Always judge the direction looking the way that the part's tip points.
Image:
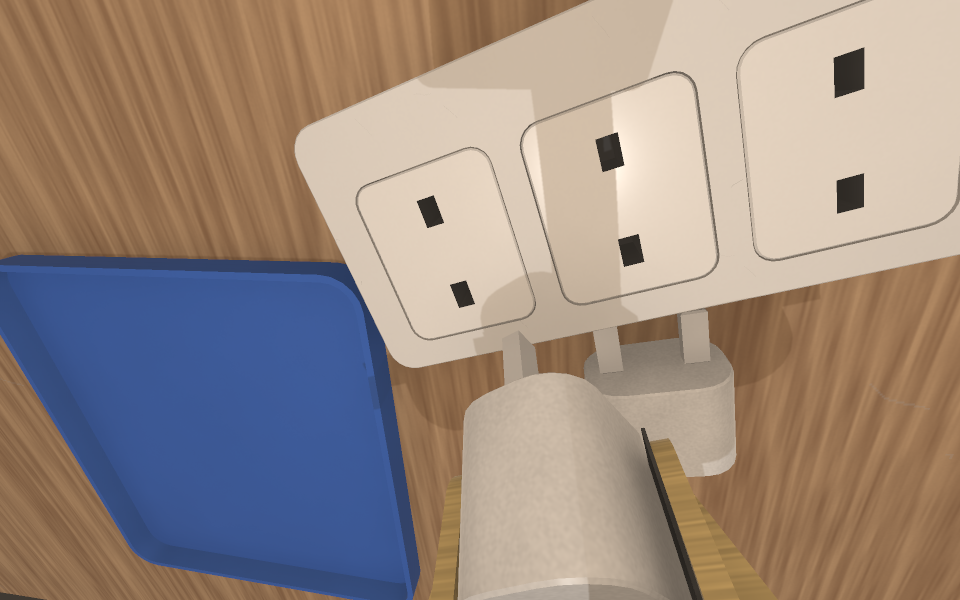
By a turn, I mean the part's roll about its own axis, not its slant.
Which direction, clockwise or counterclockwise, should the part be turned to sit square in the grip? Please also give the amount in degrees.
16° clockwise

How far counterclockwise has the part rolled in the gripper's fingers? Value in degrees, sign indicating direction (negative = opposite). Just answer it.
16
